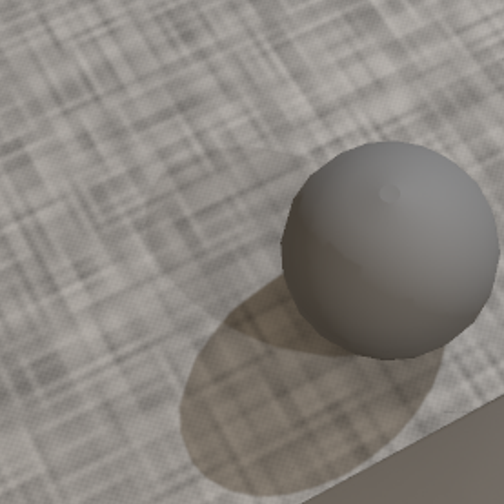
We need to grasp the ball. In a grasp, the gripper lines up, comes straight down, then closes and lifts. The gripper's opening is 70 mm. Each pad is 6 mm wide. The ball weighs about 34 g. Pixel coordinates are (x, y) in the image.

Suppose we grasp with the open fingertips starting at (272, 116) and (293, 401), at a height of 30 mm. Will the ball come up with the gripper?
No.
